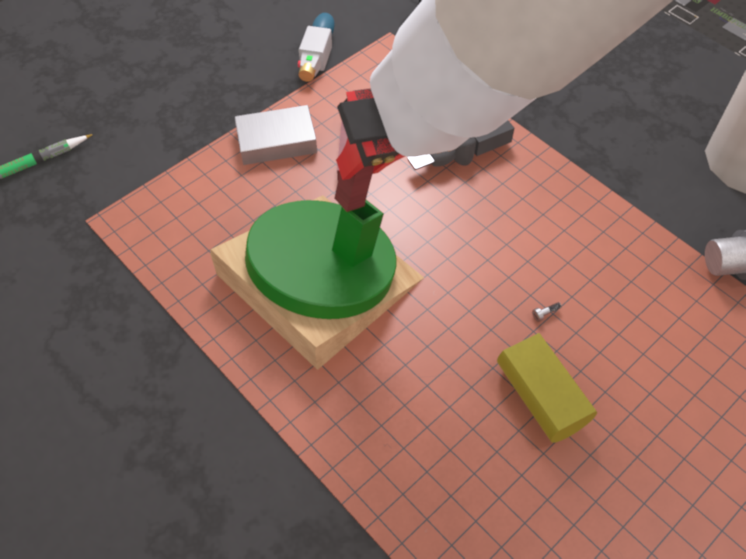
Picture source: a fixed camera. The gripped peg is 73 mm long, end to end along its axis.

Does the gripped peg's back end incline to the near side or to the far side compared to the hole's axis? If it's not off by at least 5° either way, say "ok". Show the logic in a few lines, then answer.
Leading end at (349, 202)
20 mm back along its center line: (354, 179)
If it were straight, that would be at (354, 179)
The difference has a component of 0.0 px to the far side
At about 0.94 px/mm, that's 0.0 / 0.94 = 0.0 mm
Its back end leans asin(0.0 / 20) = 0° that way
Answer: ok

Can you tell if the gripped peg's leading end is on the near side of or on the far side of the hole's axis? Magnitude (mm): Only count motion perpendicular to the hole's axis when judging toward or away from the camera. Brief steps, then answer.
Leading end at (349, 202), hole at (362, 209)
Gap along the axis ≈ 0.2 mm
Pushed straight in, it lands at (349, 202)
Its miss has a component of 3.6 px to the far side
Scale that way ≈ 0.95 px/mm
Offset = 3.6 / 0.95 = 3.8 mm
Answer: far side, 3.8 mm

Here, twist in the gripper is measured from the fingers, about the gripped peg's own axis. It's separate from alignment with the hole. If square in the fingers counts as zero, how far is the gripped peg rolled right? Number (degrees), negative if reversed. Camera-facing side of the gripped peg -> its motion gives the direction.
7

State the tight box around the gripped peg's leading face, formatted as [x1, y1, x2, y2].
[334, 193, 364, 212]

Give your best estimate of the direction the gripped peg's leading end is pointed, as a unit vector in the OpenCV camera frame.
[-0.20, 0.69, 0.70]
